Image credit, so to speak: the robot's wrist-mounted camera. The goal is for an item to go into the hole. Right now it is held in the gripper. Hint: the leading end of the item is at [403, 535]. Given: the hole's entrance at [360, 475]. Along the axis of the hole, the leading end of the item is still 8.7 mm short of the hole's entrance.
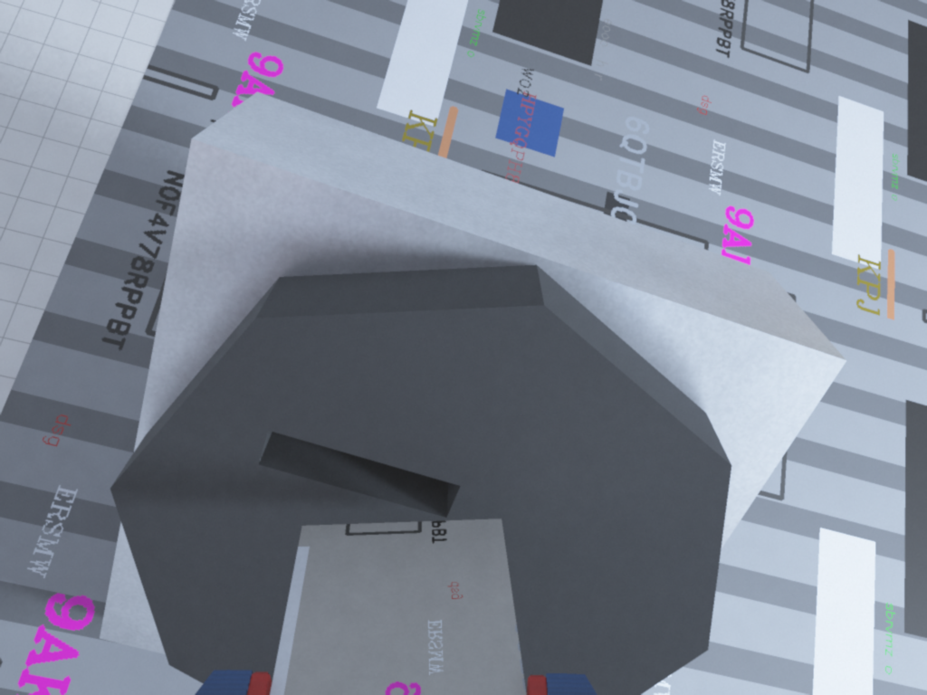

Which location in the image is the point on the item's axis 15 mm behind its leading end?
[401, 608]
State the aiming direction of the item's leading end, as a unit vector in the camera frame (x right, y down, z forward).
[-0.05, -0.48, 0.88]
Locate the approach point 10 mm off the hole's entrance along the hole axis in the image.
[351, 515]
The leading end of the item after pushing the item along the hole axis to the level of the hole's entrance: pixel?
[407, 499]
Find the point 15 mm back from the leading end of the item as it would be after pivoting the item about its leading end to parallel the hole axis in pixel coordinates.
[394, 608]
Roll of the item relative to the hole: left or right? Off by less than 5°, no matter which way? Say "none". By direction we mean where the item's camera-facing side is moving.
left
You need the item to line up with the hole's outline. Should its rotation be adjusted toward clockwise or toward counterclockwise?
It should be adjusted toward clockwise.
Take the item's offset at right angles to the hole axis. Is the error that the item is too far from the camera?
Yes
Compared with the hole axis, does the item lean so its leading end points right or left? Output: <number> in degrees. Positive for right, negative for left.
-4
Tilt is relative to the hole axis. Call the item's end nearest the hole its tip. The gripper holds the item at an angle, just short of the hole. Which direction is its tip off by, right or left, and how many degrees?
Left, 4 degrees
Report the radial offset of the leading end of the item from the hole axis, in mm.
9
